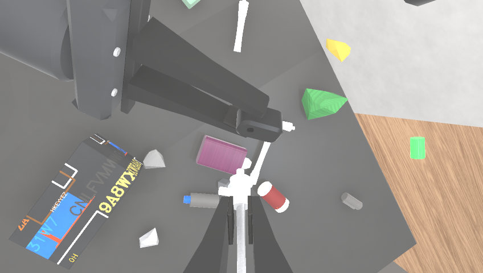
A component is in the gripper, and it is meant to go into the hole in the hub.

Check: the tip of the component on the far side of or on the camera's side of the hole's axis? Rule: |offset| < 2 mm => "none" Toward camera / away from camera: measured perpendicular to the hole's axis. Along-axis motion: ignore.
none
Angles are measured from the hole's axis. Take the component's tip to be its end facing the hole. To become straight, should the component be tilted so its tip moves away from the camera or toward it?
It should be tilted so its tip moves toward the camera.
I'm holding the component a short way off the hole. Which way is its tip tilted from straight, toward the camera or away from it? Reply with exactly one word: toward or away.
away
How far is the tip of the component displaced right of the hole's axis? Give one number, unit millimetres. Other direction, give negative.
-4.9
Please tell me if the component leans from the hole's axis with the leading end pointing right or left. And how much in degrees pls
left, 3°
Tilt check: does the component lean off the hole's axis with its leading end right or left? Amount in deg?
left, 3°
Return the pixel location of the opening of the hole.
(250, 130)
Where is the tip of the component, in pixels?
(240, 170)
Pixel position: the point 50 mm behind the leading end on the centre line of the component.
(241, 264)
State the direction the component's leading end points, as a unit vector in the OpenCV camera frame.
[-0.01, -0.80, 0.60]
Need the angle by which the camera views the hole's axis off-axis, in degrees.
54°
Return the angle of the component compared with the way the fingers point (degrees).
39°
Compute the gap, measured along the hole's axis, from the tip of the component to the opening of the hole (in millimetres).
28.8 mm
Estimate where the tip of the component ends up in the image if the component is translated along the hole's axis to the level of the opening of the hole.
(242, 128)
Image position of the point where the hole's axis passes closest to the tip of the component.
(249, 171)
